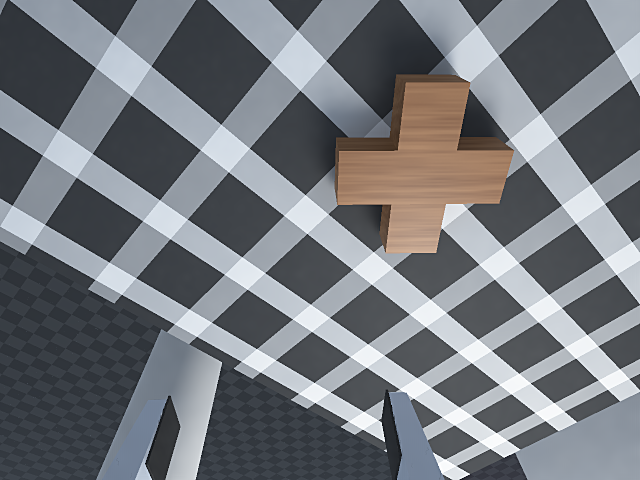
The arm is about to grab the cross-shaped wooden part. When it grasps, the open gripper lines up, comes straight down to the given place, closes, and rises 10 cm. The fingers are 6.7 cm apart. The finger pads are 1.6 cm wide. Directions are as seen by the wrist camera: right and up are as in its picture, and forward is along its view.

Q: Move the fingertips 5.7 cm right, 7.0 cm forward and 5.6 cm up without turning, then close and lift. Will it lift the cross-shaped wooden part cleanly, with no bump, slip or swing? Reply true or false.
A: true
